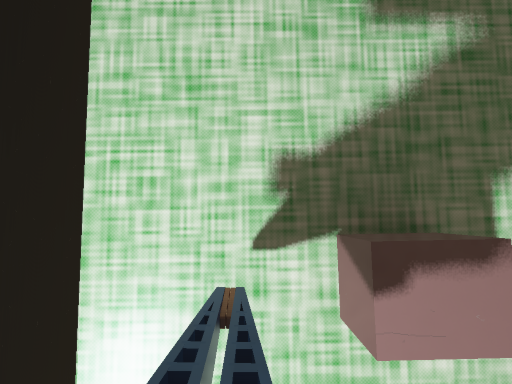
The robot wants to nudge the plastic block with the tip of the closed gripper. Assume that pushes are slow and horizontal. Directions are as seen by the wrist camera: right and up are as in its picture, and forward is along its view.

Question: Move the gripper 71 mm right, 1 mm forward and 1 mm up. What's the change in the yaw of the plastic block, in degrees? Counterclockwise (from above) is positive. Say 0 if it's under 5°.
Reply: 0

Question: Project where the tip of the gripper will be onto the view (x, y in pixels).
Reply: (388, 290)

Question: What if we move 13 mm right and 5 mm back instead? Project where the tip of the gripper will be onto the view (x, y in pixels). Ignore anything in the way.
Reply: (259, 295)
